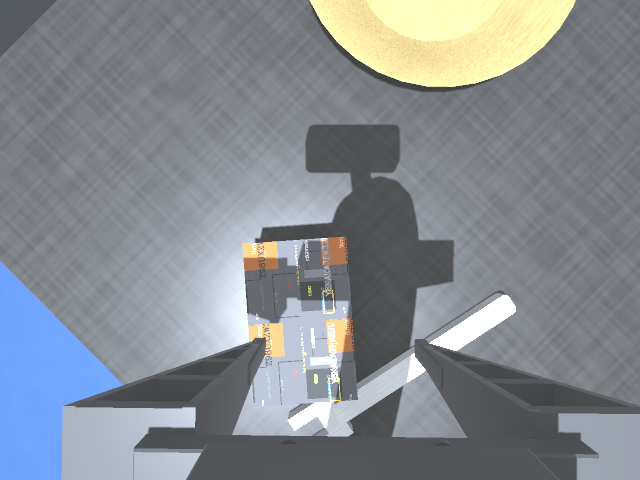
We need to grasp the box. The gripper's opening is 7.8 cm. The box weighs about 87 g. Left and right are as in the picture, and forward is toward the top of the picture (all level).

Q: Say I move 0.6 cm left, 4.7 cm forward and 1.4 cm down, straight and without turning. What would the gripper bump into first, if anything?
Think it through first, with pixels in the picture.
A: Path of the gripper's tip: (339, 347) to (327, 256)
Height above the table: 8.3 cm to 7.0 cm
Nothing is in the way.
Answer: Nothing

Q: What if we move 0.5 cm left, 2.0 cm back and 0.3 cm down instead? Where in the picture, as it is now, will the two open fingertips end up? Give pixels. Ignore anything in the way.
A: (258, 381) and (403, 383)

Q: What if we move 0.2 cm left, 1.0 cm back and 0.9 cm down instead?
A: (264, 358) and (404, 360)

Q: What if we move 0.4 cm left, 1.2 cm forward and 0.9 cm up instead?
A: (254, 327) and (411, 329)

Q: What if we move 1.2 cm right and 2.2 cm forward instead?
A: (288, 304) and (436, 306)

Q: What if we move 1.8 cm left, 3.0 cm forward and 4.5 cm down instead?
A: (251, 277) and (366, 278)

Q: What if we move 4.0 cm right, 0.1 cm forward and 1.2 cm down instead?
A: (339, 336) and (478, 338)

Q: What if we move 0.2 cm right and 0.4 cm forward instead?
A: (269, 339) and (418, 340)

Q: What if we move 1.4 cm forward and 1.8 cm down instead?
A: (271, 312) and (404, 313)
